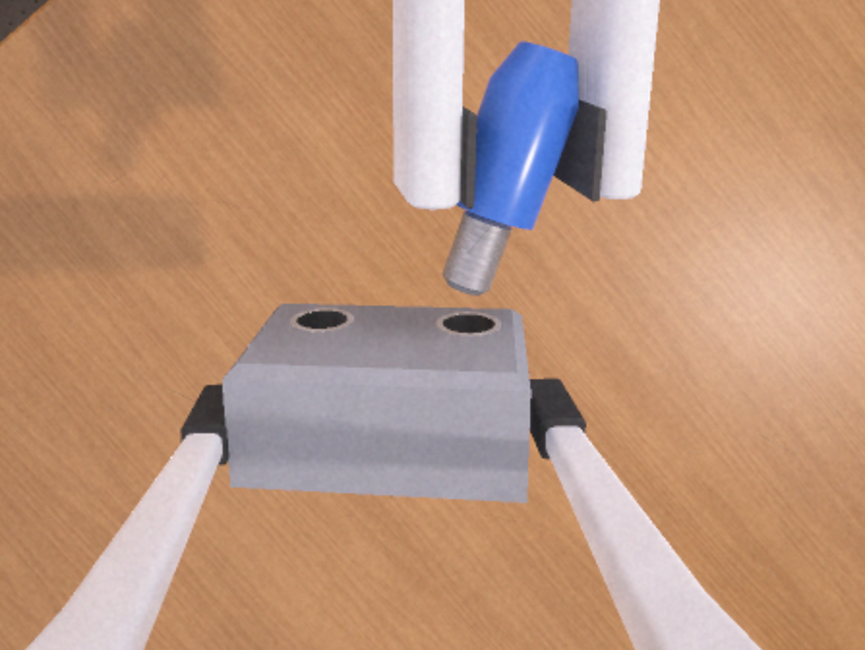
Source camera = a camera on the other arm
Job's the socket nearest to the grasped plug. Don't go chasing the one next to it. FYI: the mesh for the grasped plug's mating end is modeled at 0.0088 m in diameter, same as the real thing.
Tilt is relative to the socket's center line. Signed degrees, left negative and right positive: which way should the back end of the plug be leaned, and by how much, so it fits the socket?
-19°
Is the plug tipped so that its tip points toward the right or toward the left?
Its tip points toward the left.
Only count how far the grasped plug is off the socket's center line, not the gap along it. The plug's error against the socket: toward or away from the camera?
Toward
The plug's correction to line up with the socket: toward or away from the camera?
Away
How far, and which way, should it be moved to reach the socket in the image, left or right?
1 mm right
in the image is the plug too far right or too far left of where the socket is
too far left
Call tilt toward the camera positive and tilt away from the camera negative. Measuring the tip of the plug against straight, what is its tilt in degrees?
+6°
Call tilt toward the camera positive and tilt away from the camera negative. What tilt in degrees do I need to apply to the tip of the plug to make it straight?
-6°
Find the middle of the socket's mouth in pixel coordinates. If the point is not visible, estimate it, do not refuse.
(468,323)
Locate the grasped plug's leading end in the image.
(463,288)
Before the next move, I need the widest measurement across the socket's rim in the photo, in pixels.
52 px
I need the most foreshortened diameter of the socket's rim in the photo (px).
19 px
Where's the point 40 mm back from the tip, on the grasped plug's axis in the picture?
(543,66)
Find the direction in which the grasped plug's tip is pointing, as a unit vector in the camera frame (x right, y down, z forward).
[-0.32, 0.93, 0.18]
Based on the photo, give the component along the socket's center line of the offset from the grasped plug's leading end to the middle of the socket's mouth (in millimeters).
8 mm
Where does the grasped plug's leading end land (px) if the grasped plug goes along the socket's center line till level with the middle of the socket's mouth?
(463,333)
